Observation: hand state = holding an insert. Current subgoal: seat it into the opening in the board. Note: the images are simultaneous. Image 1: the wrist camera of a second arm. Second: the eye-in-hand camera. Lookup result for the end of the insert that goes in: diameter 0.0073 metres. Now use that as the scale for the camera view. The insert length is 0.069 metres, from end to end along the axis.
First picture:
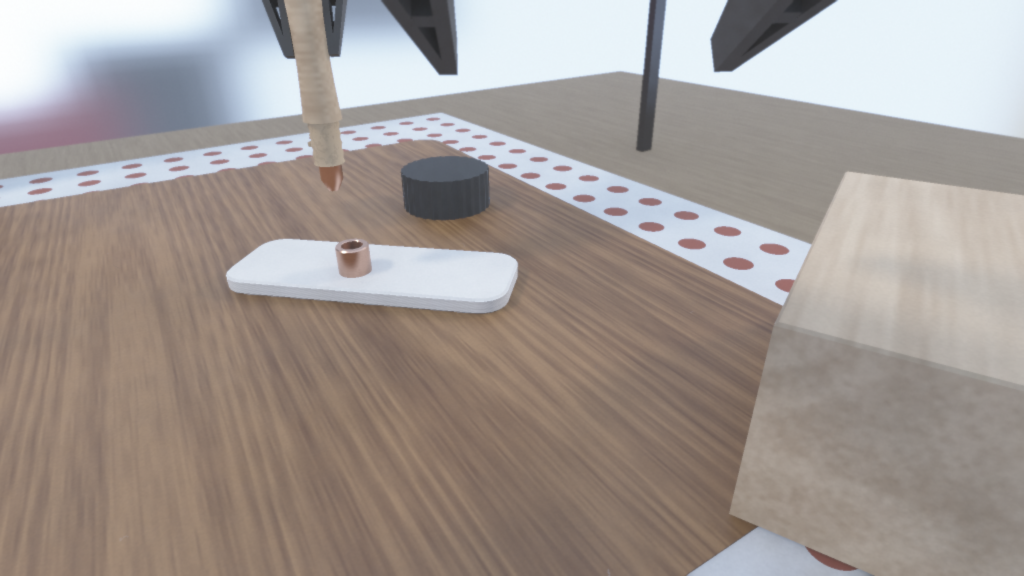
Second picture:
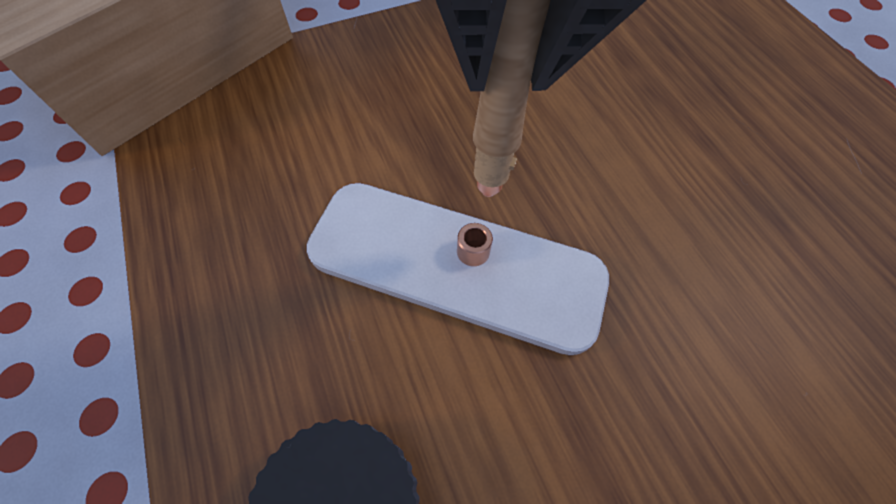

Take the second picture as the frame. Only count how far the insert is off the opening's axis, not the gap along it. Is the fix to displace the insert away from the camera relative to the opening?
No
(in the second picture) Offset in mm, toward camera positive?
-3.3 mm
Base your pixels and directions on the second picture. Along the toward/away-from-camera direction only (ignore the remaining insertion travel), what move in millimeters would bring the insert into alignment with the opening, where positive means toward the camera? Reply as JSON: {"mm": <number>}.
{"mm": 3.3}
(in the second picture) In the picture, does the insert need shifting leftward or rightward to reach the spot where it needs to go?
It needs shifting leftward.
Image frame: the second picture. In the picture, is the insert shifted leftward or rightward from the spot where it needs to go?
It's shifted rightward.
